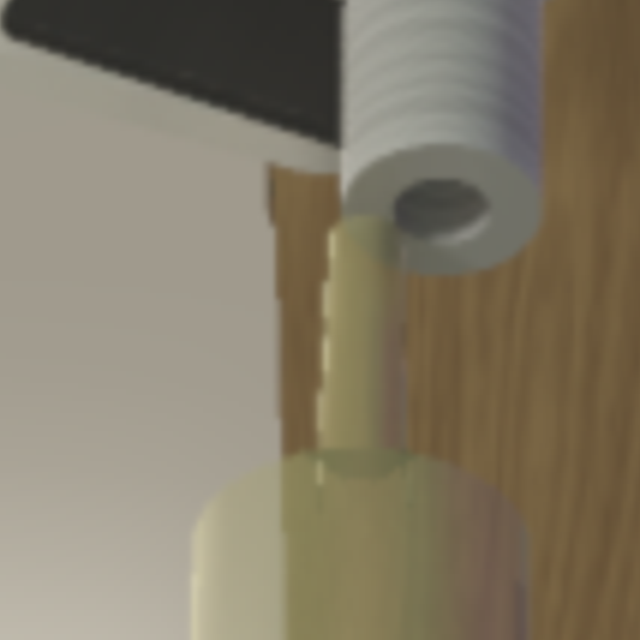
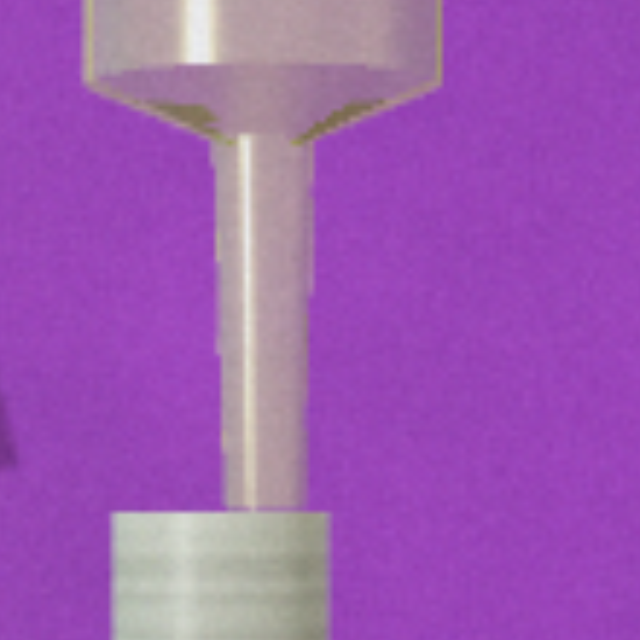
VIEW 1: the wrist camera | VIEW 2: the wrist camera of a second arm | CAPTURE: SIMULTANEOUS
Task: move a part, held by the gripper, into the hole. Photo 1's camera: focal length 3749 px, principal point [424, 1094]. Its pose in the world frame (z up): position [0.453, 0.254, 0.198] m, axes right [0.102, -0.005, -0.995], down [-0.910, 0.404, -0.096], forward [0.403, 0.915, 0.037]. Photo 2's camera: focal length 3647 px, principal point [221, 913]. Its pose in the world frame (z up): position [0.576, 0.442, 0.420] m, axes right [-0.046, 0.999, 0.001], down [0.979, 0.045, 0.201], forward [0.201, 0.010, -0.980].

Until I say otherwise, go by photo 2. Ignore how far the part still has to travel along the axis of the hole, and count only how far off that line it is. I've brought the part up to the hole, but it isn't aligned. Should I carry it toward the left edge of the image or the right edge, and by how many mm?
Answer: The left edge, 2.4 mm
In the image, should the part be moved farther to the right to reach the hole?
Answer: No
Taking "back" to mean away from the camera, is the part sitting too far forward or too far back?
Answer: too far forward
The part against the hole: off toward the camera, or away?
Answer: toward the camera
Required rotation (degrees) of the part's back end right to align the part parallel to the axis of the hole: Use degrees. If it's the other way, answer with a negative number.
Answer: 0
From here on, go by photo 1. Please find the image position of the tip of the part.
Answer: [365, 237]
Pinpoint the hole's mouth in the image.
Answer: [441, 211]
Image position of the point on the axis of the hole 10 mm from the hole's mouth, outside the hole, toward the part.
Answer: [440, 342]
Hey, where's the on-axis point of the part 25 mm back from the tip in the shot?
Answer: [361, 573]
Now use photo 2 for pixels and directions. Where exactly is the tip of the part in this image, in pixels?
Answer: [264, 508]
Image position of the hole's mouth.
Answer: [221, 511]
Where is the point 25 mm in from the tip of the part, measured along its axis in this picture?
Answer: [263, 52]
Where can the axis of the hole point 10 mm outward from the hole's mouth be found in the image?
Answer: [221, 334]
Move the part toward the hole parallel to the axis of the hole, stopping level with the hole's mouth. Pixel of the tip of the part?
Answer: [264, 511]
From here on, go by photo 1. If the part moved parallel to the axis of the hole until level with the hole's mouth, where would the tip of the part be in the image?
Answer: [365, 235]
